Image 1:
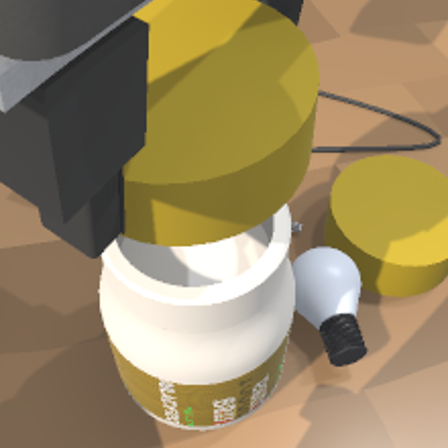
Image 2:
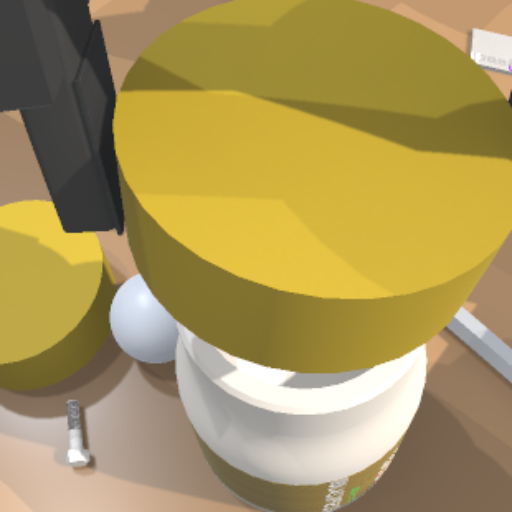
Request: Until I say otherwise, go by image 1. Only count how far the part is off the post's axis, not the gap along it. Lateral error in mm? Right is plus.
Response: -1.0 mm
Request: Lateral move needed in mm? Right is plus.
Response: 1.0 mm
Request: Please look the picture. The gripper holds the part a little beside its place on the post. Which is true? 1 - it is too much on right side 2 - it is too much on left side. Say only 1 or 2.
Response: 2
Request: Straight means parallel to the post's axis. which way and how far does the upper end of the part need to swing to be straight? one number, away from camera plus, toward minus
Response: +5.8°
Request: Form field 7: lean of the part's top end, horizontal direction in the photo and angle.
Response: Left, 2.9°
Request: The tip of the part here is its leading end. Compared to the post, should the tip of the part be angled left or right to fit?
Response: Left.
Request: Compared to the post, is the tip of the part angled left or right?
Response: Right.
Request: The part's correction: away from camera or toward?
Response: Toward the camera.
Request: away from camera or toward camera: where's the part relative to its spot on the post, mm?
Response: away from camera, 0.8 mm
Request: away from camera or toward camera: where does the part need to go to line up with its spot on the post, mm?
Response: toward camera, 0.8 mm
